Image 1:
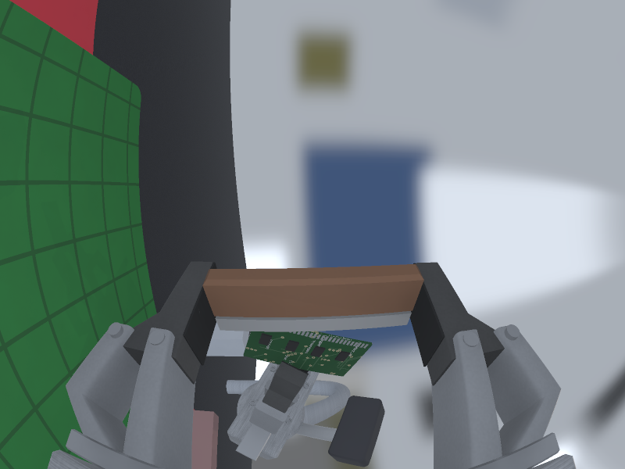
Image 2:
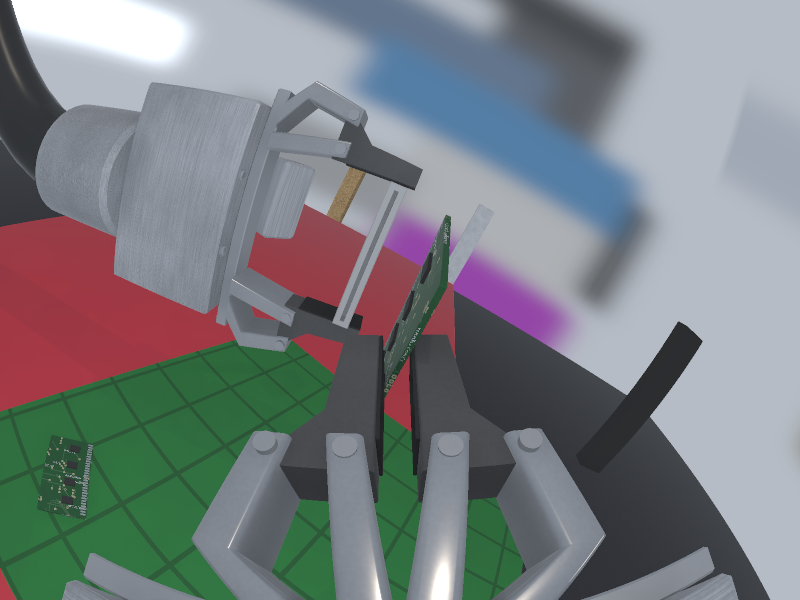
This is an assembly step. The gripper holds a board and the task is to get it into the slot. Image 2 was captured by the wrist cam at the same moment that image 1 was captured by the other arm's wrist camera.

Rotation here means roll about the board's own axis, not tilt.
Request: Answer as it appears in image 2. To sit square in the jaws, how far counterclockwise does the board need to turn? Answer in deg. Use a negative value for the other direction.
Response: 19

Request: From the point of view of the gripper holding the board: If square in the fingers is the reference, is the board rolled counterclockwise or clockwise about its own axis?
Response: clockwise

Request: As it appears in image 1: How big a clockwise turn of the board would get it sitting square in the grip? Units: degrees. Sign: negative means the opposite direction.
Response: 19

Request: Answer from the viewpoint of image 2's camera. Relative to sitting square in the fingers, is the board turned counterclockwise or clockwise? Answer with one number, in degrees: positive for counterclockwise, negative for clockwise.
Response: -19
